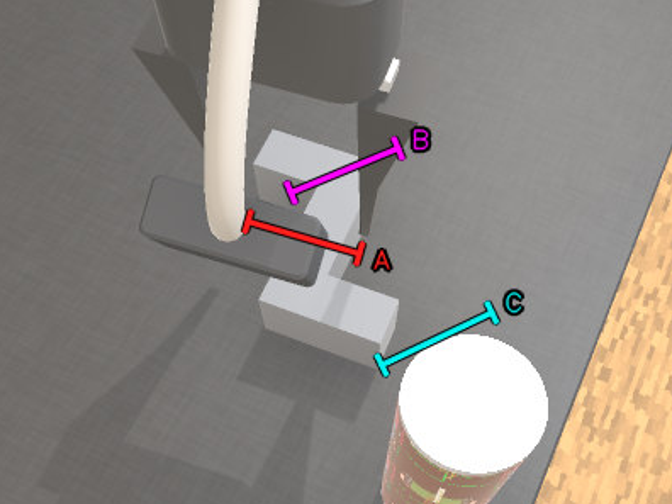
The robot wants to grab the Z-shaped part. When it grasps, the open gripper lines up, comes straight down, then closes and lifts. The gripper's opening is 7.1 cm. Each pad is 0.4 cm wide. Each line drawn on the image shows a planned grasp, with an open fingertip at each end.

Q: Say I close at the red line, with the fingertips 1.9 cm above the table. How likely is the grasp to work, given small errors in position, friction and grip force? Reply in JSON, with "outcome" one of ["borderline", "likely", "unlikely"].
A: {"outcome": "likely"}
